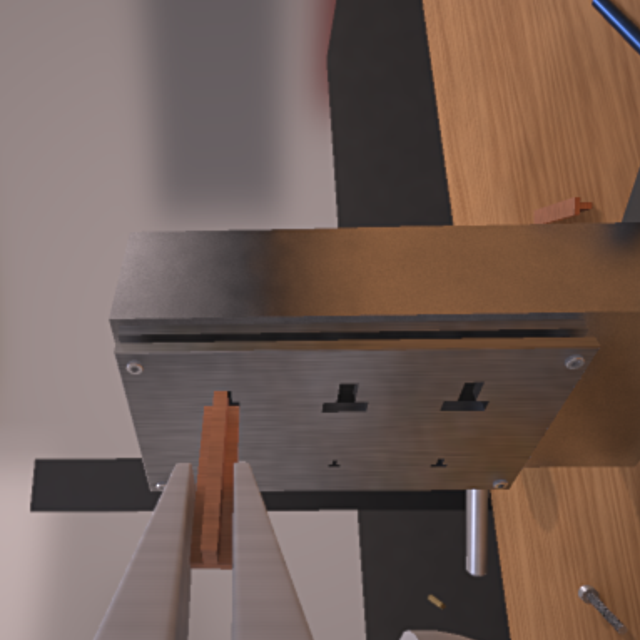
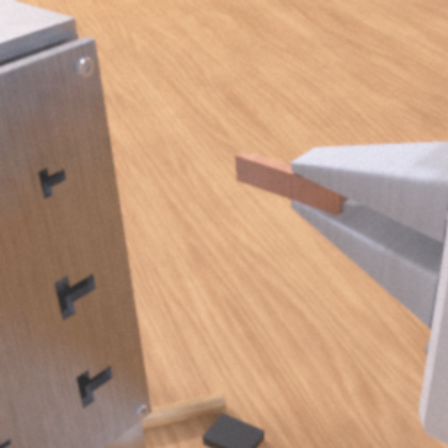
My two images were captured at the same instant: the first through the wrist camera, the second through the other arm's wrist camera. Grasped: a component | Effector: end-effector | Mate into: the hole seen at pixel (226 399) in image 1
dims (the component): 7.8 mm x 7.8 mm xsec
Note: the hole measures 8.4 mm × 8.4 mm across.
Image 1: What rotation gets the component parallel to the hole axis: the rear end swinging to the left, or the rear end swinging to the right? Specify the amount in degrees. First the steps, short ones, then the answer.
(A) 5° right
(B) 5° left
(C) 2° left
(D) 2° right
Leading end at [221, 401]
30 mm back along its center line: [212, 532]
If it were straight, that would be at [217, 531]
The difference has a component of 5.3 px to the left
At about 5.49 px/mm, that's 5.3 / 5.49 = 1.0 mm
Its rear end leans asin(1.0 / 30) = 2° that way, so its leading end points to the right
So: D
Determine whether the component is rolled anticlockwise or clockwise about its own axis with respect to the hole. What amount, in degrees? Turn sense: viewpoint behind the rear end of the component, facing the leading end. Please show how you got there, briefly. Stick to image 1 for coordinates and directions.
Across its leading end, its midline runs from [203, 401] to [239, 401]
Matched to the hole, that would run from [203, 401] to [239, 402]
So it's rolled about 0°
So: 0°
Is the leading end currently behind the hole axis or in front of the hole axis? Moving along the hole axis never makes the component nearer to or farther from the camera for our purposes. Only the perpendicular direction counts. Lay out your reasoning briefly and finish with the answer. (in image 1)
Image 1: leading end at [221, 401], hole at [226, 399]
Image 2: leading end at [244, 162], hole at [53, 180]
Let g be the gap along the axis, d the offset away from image 1's camera, and s the offset to the right in image 1
s ≈ -1.2 mm
In image 1 it looks 0.5 mm out along the axis: 0.78 g + 0.62 d = 0.5
In image 2 it looks 45.7 mm out along the axis: 0.66 g - 0.58 d + 0.47 s = 45.7
Solving: g = 33.6 mm, d = -41.5 mm
So: in front
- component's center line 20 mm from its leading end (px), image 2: [300, 181]
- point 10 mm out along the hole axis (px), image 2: [76, 190]
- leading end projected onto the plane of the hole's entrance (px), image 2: [161, 132]
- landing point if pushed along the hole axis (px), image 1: [224, 300]
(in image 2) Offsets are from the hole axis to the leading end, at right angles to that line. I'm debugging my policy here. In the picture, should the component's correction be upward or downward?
Downward
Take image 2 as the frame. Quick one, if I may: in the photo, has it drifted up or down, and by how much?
Up, 24.3 mm
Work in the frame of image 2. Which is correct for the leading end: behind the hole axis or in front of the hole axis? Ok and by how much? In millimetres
behind, 33.5 mm
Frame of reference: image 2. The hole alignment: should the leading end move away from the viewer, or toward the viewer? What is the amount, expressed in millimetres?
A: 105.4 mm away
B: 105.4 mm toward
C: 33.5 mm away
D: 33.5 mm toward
D
